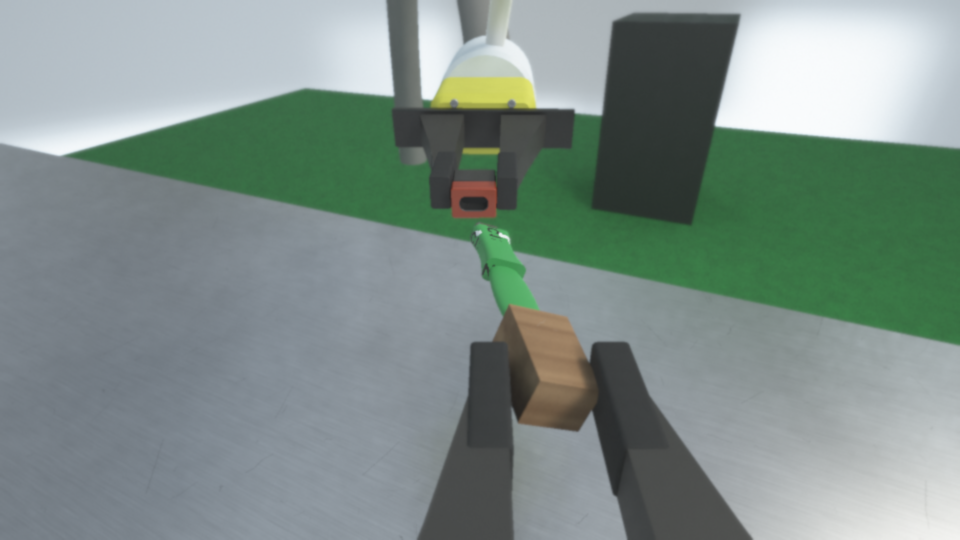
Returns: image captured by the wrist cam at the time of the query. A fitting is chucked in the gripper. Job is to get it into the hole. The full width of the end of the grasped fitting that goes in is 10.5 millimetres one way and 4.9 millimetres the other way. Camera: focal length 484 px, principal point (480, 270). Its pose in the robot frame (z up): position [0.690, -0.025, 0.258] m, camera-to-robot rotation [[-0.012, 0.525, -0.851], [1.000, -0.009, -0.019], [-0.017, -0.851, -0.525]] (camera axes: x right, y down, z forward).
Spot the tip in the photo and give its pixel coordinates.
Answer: (485, 229)

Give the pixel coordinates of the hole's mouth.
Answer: (473, 203)

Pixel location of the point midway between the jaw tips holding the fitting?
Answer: (547, 365)

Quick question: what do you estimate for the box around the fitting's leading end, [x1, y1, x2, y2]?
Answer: [473, 222, 498, 236]

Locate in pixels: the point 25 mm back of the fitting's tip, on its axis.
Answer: (498, 259)

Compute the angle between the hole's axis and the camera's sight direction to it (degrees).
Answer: 25

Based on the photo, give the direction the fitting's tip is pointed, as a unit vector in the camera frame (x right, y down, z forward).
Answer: [-0.17, -0.50, 0.85]

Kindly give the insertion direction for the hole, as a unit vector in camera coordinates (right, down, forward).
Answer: [0.01, -0.55, 0.84]

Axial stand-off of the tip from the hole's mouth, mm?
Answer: 20.2 mm

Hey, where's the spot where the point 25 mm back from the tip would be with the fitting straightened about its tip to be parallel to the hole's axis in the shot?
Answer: (485, 263)

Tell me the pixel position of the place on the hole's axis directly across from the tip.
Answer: (472, 225)

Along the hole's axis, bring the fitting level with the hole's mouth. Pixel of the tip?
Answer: (486, 207)

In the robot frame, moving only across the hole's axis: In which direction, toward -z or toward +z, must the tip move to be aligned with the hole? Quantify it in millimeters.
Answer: 1.8 mm +z

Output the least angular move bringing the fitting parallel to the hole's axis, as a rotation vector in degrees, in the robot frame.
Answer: [0, 3, -10]

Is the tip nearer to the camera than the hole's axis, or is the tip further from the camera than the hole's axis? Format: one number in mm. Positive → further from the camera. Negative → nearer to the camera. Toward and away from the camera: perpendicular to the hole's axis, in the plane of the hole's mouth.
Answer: 1.6

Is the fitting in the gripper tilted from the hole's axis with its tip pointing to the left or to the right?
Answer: Left

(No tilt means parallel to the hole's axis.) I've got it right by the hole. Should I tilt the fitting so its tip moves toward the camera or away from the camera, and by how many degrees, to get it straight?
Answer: Tip toward the camera, 3°

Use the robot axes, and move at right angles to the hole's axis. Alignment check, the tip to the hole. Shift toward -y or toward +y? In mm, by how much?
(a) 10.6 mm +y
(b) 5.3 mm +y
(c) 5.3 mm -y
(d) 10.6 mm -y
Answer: c

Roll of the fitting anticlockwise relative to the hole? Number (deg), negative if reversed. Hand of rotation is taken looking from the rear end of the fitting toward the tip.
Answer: -21

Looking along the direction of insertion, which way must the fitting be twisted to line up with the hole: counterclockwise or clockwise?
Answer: counterclockwise

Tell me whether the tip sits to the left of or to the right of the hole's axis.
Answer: Right

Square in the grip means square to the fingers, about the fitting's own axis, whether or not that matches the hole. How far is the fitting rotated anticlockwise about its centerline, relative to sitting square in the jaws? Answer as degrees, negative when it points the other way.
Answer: -21

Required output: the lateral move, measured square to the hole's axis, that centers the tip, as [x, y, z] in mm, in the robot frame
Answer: [0.0, -5.3, 1.8]
